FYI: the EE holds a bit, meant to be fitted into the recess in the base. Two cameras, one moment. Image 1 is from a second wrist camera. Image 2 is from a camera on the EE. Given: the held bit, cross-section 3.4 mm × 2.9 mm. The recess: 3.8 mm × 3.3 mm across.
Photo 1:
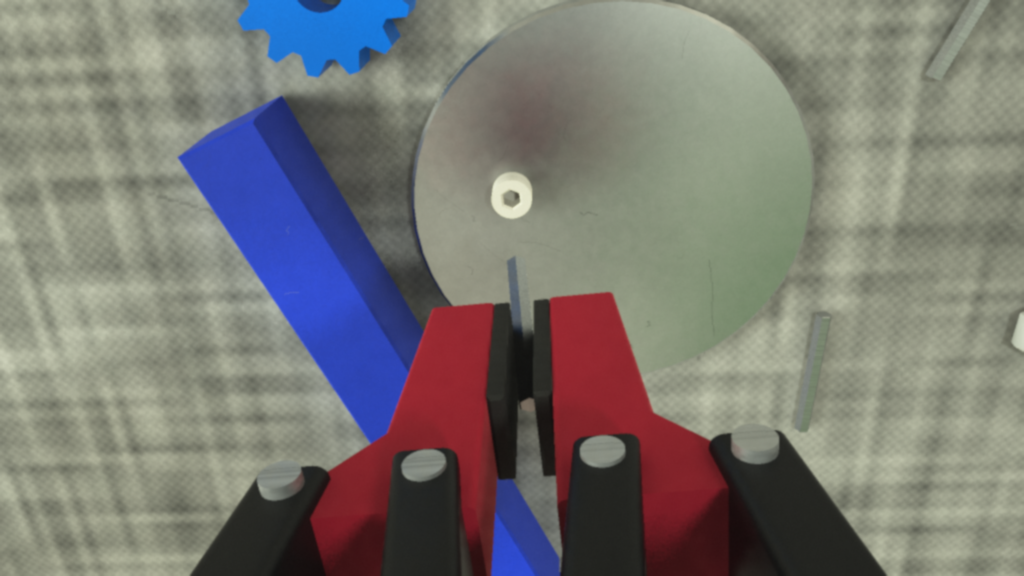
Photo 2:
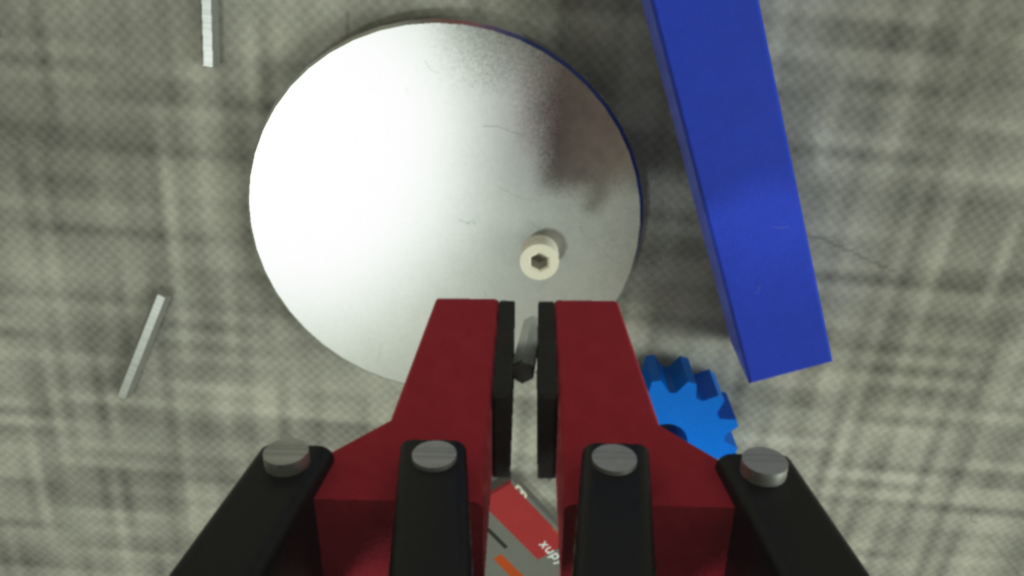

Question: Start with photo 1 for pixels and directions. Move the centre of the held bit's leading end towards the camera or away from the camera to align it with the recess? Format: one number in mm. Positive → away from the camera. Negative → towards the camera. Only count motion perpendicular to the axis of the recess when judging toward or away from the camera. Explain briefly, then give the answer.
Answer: Photo 1: tip at [516, 262], recess at [511, 199]
Photo 2: tip at [532, 324], recess at [539, 262]
Let g be the gap along the axis, d the offset away from photo 1's camera, and s the offset to the right in photo 1
s ≈ 1.5 mm
In photo 1 it looks 10.2 mm out along the axis: 0.34 g + 0.94 d - 0.01 s = 10.2
In photo 2 it looks 10.6 mm out along the axis: 0.41 g - 0.89 d - 0.18 s = 10.6
Solving: g = 28.1 mm, d = 0.7 mm
=> -0.7
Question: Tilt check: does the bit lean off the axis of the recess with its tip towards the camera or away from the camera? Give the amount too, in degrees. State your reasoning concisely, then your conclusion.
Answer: If it were straight, the bit would be seen about 24° from end-on
It's seen about 40° from end-on
Its back end leans 40 - 24 = 16° away from the camera, so its tip points towards the camera
=> 16° towards
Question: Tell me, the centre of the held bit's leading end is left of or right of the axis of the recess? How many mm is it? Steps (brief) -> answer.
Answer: Tip at [516, 262], recess at [511, 199]
Gap along the axis ≈ 28.1 mm
Pushed straight in, it lands at [519, 203]
Its miss has a component of 7.7 px right
Scale that way ≈ 5.15 px/mm
Offset = 7.7 / 5.15 = 1.5 mm
=> 1.5 mm right
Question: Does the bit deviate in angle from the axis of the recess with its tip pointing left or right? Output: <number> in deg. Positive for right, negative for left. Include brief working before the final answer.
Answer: Tip at [516, 262]
30 mm back along its center line: [530, 403]
If it were straight, that would be at [512, 356]
The difference has a component of 21.4 px right
At about 7.45 px/mm, that's 21.4 / 7.45 = 2.9 mm
Its back end leans asin(2.9 / 30) = 6° that way, so its tip points left
=> -6
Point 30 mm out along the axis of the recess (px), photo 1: [507, 262]
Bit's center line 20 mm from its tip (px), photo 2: [526, 353]
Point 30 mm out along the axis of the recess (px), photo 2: [540, 335]
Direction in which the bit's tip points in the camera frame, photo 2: [0.07, -0.17, 0.98]
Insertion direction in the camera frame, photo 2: [0.02, -0.44, 0.90]
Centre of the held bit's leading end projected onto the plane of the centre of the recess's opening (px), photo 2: [532, 257]
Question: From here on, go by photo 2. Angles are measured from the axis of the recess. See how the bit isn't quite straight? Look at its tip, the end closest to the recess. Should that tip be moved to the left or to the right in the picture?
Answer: Left
